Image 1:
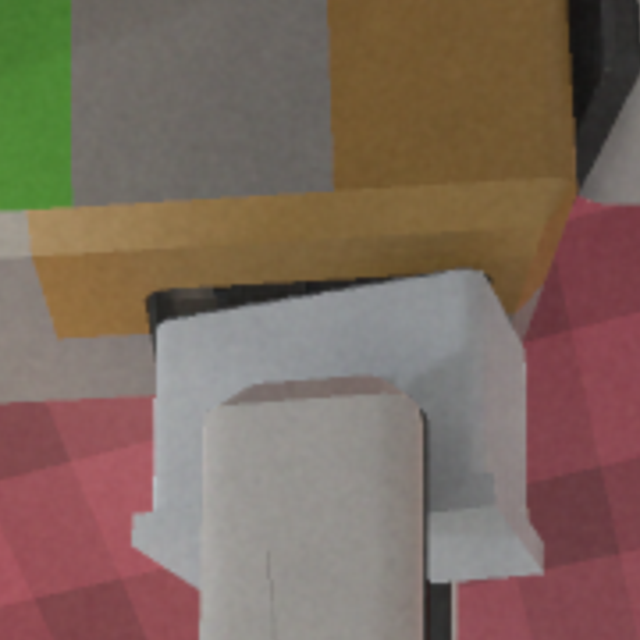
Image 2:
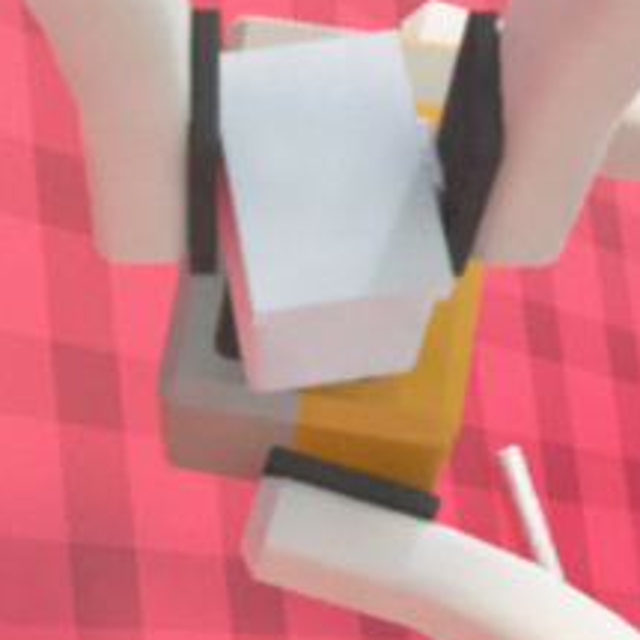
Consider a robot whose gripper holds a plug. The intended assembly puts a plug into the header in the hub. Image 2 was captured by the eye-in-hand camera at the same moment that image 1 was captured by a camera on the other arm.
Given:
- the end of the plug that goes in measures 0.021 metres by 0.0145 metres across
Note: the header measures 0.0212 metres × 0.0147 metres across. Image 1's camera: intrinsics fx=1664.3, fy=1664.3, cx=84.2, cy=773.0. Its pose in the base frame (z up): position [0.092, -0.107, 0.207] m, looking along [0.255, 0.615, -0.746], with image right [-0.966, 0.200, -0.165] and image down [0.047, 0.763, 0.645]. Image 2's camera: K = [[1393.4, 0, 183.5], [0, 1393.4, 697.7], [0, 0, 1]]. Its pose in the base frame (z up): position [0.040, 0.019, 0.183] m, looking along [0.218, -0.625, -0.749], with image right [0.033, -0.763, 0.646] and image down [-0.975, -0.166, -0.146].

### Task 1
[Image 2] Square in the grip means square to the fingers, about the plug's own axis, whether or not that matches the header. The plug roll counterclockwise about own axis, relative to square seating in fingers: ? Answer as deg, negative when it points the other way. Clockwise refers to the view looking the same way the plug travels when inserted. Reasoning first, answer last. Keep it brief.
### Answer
Across its leading end, its midline runs from (229, 286) to (395, 262)
Square in the fingers, that would run from (228, 273) to (396, 275)
So it's rolled about 10° counterclockwise
So: 10

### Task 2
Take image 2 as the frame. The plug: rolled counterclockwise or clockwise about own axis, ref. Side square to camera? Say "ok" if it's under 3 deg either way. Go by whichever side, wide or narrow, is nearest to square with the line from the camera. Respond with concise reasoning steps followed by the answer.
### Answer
Across its leading end, its midline runs from (229, 286) to (395, 262)
Square to the camera, that would run from (229, 263) to (396, 285)
So it's rolled about 17° counterclockwise
So: counterclockwise

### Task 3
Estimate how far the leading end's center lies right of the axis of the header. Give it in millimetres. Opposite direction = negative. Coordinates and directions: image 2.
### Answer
-0.1

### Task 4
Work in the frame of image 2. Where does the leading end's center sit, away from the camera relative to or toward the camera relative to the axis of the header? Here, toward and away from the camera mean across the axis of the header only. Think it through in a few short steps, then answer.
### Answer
Image 2: leading end at (312, 274), header at (315, 258)
Image 1: leading end at (343, 337), header at (314, 330)
Let g be the gap along the axis, d the offset away from image 2's camera, and s the offset to the right in image 2
s ≈ -0.1 mm
In image 2 it looks -1.3 mm out along the axis: 0.51 g + 0.86 d = -1.3
In image 1 it looks 0.6 mm out along the axis: 0.92 g - 0.39 s = 0.6
Solving: g = 0.6 mm, d = -1.9 mm
So: toward

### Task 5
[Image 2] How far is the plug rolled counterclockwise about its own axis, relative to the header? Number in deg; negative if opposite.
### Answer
19

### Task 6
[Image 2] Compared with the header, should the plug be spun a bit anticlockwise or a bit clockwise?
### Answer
clockwise

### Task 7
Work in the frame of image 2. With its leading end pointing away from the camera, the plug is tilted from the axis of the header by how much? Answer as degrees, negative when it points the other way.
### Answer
-2

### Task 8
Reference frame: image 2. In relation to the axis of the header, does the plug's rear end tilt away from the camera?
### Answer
yes
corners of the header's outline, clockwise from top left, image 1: (142, 290), (495, 270), (467, 365), (158, 381)
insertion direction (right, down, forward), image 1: [-0.01, -0.99, 0.15]
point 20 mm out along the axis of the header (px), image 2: (334, 114)
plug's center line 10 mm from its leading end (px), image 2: (322, 205)
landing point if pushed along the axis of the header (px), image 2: (311, 277)
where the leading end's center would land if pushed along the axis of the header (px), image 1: (342, 328)
